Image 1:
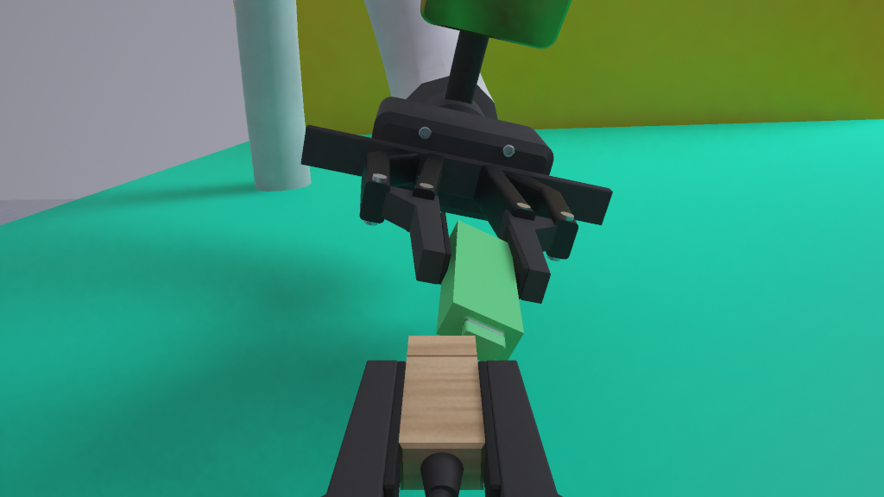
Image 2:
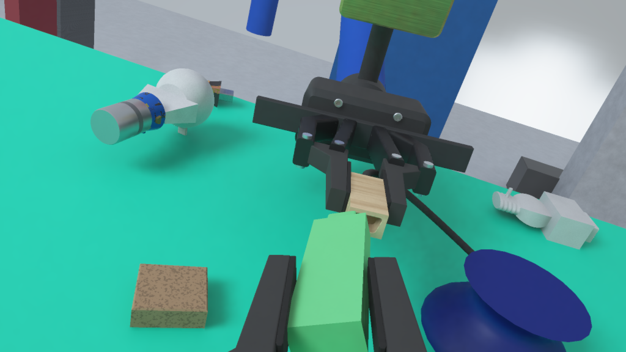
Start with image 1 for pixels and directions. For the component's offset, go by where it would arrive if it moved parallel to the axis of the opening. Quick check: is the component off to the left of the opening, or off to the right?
It's off to the right.

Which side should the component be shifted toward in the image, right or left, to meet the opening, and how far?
Left, 8 mm

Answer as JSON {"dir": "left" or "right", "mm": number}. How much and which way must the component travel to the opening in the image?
{"dir": "left", "mm": 8}

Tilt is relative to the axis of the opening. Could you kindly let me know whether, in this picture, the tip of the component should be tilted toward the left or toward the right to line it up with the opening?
The tip should be tilted toward the right.
